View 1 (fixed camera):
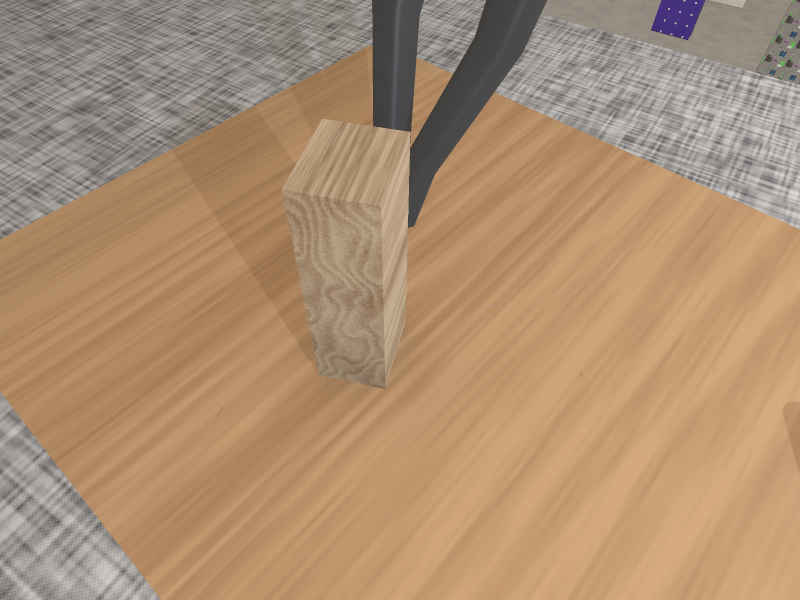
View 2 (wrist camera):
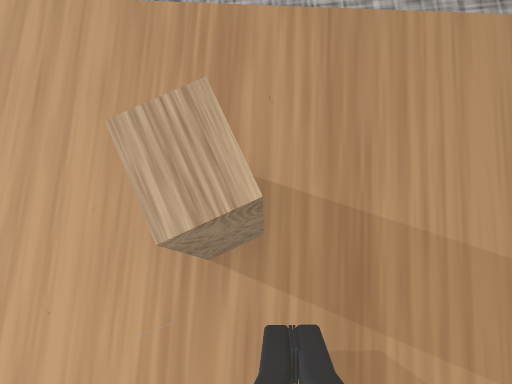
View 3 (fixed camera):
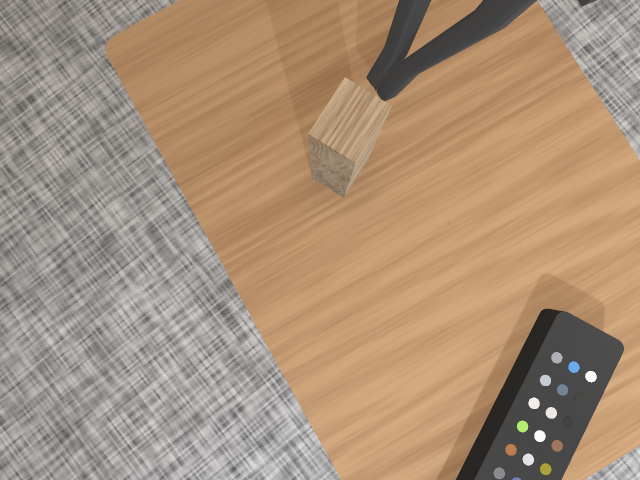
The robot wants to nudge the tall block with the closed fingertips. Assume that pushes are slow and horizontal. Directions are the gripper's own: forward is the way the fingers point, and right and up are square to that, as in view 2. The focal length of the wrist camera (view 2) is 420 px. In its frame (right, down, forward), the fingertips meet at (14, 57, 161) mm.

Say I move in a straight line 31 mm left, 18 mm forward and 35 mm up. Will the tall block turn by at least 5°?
Yes.

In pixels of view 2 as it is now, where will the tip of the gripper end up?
(213, 239)

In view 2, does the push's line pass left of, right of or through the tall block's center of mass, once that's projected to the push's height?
Left of it
